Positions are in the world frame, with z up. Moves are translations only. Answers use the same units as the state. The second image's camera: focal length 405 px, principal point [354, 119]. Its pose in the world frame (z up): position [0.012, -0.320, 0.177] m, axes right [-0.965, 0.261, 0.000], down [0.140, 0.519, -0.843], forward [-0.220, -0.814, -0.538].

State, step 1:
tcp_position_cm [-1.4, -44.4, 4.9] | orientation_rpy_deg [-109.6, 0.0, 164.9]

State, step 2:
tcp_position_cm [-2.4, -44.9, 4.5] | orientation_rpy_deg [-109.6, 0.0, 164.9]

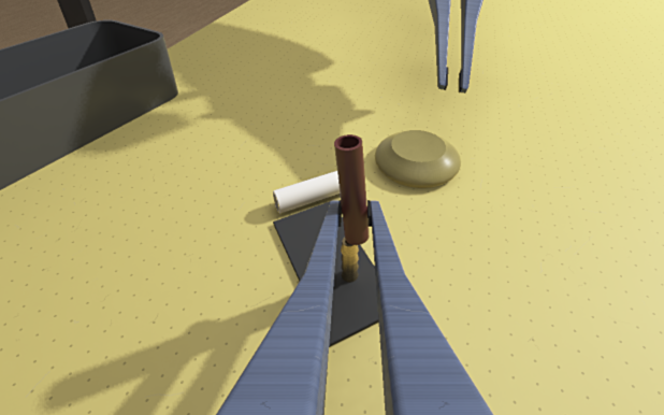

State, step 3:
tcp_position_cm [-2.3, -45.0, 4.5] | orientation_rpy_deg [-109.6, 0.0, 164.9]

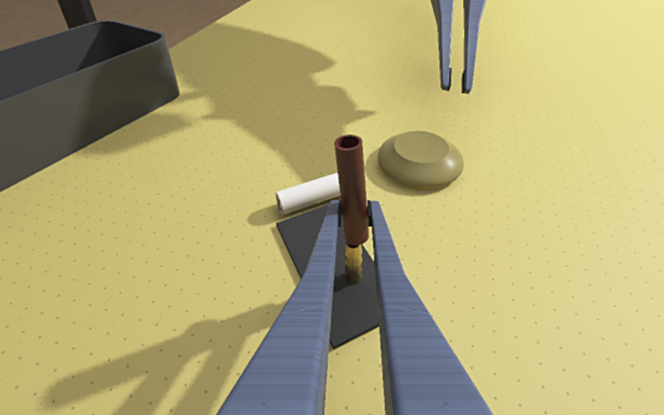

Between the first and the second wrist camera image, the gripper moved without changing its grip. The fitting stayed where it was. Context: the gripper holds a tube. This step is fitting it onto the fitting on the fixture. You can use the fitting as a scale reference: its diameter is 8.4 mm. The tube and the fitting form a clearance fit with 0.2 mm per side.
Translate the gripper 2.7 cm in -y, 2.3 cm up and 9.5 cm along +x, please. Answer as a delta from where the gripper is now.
[9.5, -2.7, 2.3]
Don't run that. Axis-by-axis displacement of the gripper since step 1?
[-0.9, -0.6, -0.4]
